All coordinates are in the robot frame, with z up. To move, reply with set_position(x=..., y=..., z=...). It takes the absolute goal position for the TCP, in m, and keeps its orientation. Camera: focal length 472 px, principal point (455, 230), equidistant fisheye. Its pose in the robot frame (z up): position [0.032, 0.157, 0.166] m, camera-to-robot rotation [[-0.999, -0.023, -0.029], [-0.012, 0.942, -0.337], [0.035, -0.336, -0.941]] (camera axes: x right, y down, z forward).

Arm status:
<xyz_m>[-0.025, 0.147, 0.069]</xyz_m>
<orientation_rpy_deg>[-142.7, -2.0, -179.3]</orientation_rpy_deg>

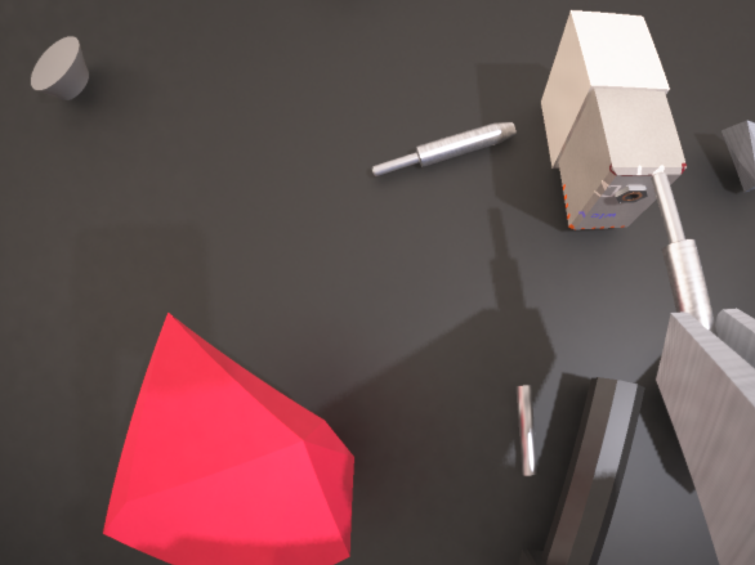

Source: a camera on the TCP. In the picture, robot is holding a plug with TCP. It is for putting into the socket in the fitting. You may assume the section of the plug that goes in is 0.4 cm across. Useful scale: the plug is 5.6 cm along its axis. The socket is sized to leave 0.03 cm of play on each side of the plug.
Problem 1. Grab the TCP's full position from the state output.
[-0.025, 0.147, 0.069]
